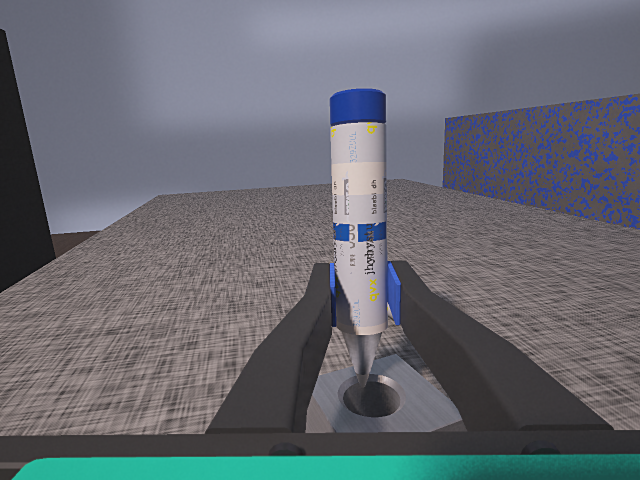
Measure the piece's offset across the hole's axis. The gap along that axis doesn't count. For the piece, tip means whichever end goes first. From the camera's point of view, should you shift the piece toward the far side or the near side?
The near side
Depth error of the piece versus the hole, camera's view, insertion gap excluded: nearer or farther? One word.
farther
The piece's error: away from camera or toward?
Away from the camera.
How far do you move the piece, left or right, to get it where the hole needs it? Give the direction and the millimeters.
3.0 mm right
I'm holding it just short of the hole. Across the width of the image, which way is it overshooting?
To the left.
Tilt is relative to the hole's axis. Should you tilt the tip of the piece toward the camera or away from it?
away
